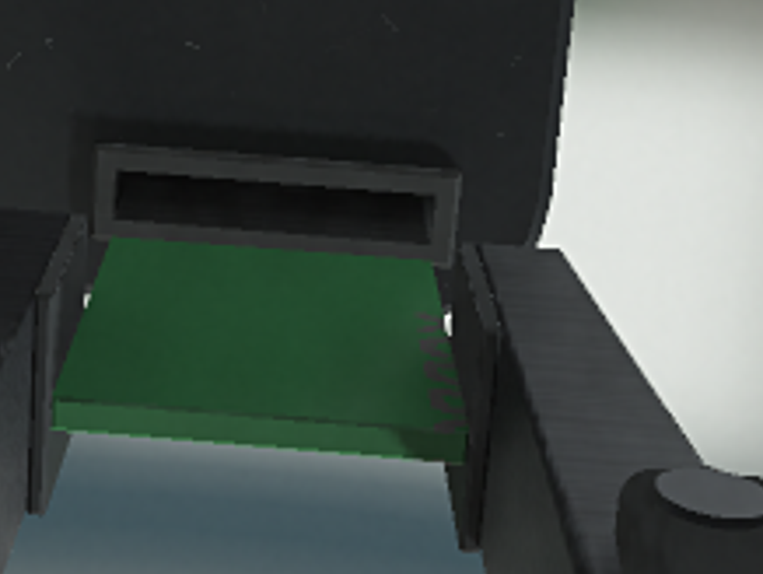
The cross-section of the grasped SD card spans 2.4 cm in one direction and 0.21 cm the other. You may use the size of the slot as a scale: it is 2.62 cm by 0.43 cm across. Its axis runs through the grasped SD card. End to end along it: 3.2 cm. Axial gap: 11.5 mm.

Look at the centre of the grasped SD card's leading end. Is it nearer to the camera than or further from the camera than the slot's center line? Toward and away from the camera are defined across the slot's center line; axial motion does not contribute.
further
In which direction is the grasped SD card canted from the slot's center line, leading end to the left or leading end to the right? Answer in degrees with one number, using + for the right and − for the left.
0
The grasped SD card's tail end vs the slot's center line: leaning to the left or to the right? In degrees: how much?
0 deg
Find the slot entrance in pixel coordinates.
(272, 207)
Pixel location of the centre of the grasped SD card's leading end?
(269, 261)
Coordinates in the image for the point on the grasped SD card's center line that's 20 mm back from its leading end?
(262, 356)
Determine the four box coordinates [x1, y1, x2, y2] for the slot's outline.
[112, 169, 436, 245]
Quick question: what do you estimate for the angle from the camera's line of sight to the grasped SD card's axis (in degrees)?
18
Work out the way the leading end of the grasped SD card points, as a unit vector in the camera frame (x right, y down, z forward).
[0.09, -0.23, 0.97]
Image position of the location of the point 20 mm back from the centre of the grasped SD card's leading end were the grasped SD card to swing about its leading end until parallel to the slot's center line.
(262, 356)
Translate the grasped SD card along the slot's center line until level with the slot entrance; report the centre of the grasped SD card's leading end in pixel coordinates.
(272, 217)
